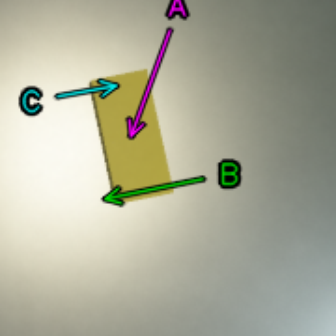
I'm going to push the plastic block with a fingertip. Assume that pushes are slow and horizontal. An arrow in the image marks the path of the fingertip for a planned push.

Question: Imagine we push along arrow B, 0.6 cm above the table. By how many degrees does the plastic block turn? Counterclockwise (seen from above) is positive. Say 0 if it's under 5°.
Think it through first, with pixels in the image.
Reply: The push goes from [203, 178] to [105, 198].
In the image, it goes mostly left.
The center of mass is at [129, 136].
The push's line passes below the center of mass.
Pushing left, below the center of mass, turns it clockwise.
Answer: -47
